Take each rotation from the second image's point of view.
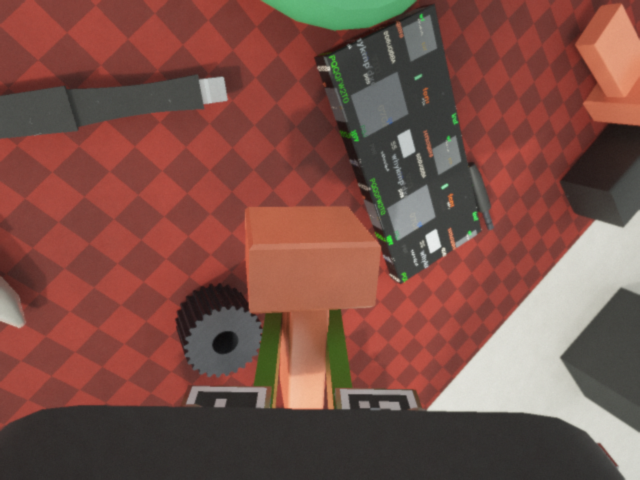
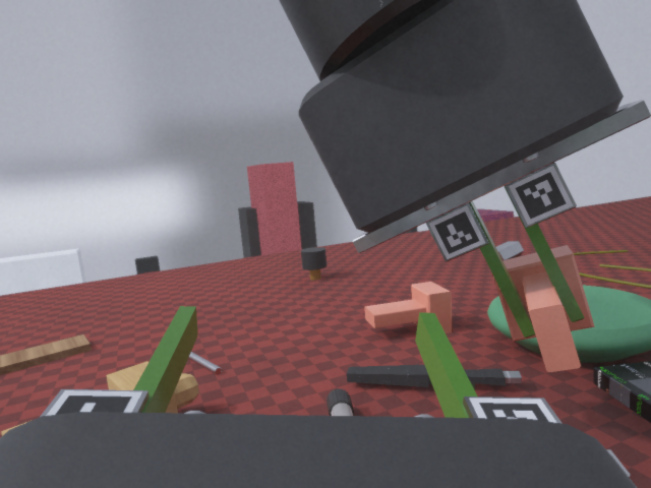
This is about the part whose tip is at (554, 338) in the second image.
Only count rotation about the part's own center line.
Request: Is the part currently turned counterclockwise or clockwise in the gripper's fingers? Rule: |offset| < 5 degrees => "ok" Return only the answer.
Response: clockwise
